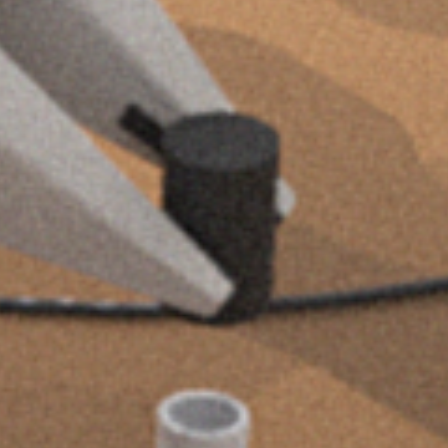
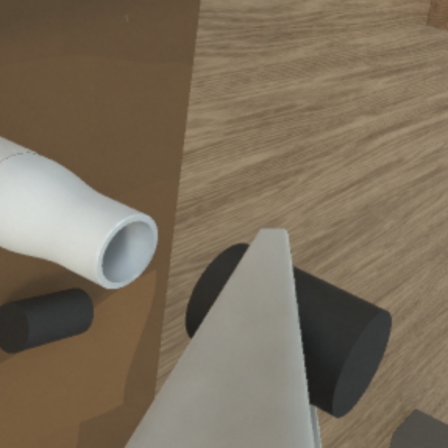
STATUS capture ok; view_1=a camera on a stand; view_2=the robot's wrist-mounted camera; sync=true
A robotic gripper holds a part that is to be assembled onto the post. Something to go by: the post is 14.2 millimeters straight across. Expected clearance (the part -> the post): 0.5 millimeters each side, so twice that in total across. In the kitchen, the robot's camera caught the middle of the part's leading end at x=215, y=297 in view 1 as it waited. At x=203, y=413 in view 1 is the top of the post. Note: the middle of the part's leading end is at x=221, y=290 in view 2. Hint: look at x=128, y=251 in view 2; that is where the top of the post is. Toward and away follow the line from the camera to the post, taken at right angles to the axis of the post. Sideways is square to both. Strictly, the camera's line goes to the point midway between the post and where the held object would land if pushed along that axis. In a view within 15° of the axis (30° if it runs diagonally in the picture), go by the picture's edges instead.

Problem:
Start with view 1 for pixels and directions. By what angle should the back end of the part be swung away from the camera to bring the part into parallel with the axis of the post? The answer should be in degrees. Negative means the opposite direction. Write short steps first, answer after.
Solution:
If it were straight, the part would be seen about 61° from end-on
It's seen about 57° from end-on
Its back end leans 61 - 57 = 4° towards the camera, so its leading end points away from the camera
Answer: 4

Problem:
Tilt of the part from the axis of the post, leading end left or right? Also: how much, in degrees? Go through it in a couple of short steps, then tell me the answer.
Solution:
Leading end at x=215, y=297
20 mm back along its center line: x=219, y=187
If it were straight, that would be at x=221, y=183
The difference has a component of 2.1 px left
At about 6.62 px/mm, that's 2.1 / 6.62 = 0.3 mm
Its back end leans asin(0.3 / 20) = 1° that way, so its leading end points right
Answer: right, 1 deg
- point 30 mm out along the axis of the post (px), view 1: x=213, y=246
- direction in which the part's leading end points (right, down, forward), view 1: [0.04, 0.85, 0.52]
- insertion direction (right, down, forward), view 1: [0.01, 0.89, 0.46]
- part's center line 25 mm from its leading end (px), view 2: x=345, y=354
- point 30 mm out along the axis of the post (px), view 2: x=261, y=315
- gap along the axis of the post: 20.9 mm
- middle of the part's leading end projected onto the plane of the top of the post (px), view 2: x=130, y=247
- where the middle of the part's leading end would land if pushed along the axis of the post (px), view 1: x=208, y=413

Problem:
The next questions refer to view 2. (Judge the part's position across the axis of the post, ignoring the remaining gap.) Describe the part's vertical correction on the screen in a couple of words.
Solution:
Move it down

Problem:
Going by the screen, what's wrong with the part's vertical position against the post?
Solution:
It's high
